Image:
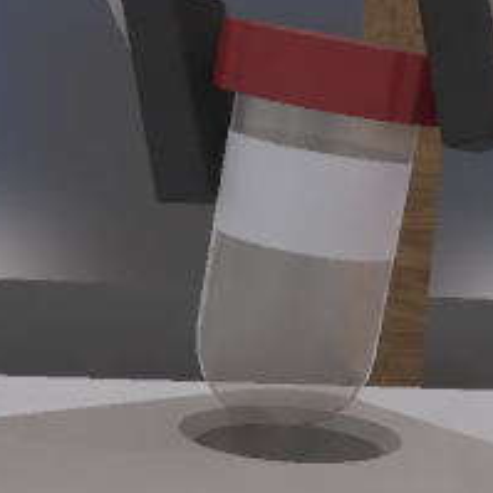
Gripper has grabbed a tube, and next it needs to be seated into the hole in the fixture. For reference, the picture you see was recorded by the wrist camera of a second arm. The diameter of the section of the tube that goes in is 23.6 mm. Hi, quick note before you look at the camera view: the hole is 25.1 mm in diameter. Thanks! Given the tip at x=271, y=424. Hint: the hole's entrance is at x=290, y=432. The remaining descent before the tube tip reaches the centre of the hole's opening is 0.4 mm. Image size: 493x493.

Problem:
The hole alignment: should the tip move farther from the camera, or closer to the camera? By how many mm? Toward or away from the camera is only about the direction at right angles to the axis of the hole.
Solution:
Closer, 2 mm
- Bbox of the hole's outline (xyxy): [193, 409, 386, 458]

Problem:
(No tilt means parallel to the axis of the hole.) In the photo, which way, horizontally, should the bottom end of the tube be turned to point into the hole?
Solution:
Right

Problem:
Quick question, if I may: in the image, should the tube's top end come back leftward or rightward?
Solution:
It should come back 6° leftward.
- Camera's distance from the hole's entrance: 21.0 cm
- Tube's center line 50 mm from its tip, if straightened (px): x=299, y=38
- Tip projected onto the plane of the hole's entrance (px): x=271, y=426
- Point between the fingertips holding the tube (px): x=344, y=172
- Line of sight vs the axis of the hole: 76 degrees
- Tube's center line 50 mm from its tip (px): x=339, y=43

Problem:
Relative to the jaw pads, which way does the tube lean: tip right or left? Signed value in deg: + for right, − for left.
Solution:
-22
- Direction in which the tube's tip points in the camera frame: [-0.18, 0.96, 0.20]
